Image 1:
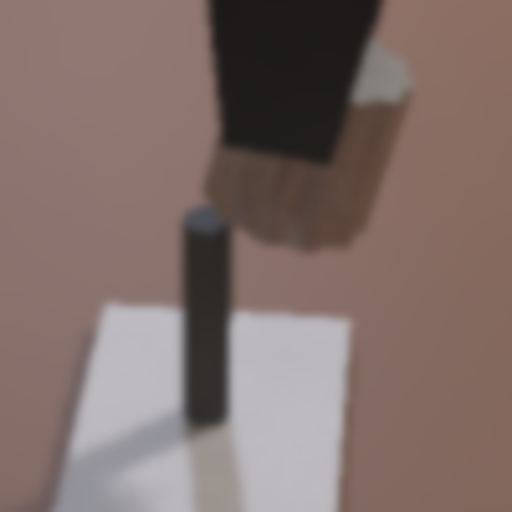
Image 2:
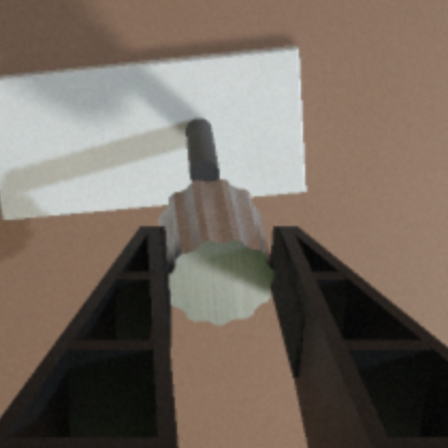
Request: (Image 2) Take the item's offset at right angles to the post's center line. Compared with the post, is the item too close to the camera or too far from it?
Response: Too far

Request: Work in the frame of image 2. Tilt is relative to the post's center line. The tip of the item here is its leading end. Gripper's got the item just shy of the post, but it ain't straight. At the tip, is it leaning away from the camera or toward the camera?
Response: Toward

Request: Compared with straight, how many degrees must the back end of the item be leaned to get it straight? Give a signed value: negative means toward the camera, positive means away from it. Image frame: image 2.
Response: -13°

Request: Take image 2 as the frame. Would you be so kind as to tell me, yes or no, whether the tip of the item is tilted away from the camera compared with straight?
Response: No

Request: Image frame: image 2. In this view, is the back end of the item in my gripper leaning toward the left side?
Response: No
